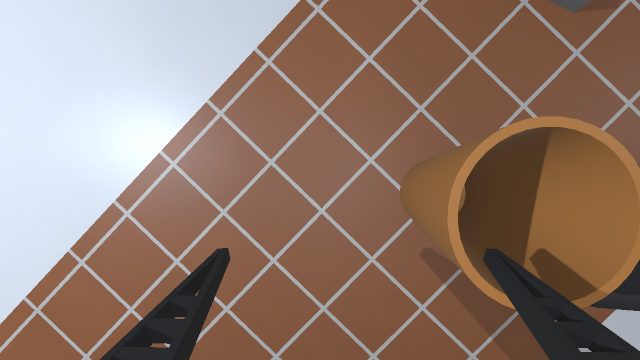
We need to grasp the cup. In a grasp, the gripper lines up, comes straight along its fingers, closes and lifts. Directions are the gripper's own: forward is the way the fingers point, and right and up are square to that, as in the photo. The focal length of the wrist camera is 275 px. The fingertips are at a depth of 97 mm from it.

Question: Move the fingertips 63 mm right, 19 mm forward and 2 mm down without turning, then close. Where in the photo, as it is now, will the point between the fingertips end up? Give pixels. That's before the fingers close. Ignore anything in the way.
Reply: (504, 227)

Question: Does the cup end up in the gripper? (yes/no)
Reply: yes
